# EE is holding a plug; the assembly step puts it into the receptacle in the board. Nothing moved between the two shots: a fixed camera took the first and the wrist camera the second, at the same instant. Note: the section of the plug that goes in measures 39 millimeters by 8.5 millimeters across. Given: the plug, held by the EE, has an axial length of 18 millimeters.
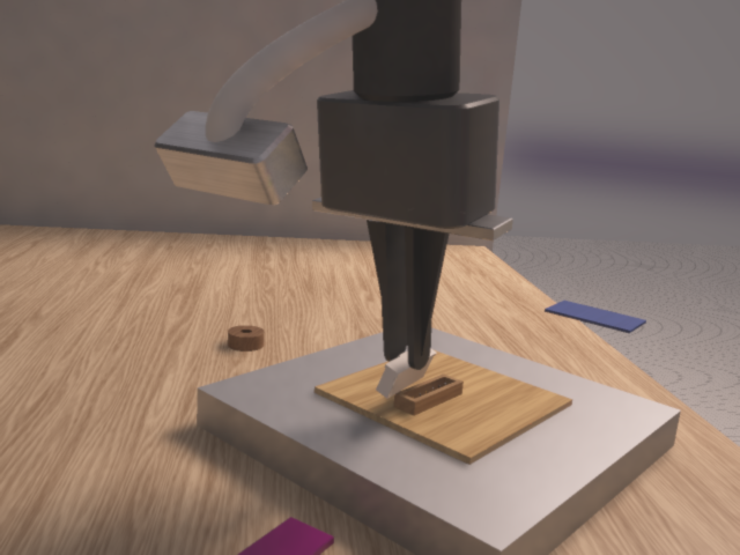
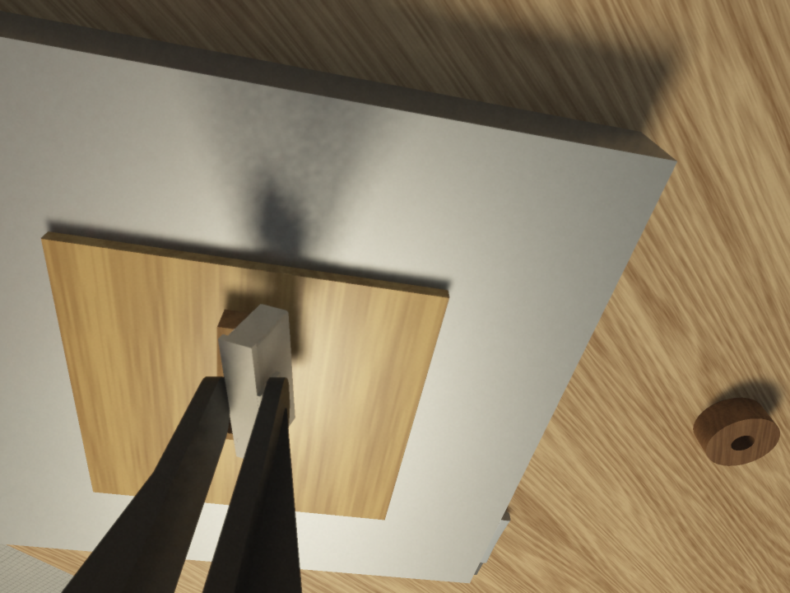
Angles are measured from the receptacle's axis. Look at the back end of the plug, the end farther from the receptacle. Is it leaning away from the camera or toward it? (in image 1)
Toward it
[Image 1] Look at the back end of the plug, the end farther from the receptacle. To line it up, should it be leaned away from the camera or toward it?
Away
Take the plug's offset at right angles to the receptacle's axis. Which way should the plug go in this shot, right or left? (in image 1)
It should go right.
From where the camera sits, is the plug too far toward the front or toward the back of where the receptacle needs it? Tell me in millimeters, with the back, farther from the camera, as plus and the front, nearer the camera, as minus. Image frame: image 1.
-5 mm
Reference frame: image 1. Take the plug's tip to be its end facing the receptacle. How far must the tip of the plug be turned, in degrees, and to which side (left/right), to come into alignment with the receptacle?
17 degrees, right
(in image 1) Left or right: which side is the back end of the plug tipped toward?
Right
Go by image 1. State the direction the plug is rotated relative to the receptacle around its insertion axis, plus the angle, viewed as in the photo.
counterclockwise, 8°
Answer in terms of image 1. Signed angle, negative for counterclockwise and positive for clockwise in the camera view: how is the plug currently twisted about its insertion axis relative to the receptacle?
-8°
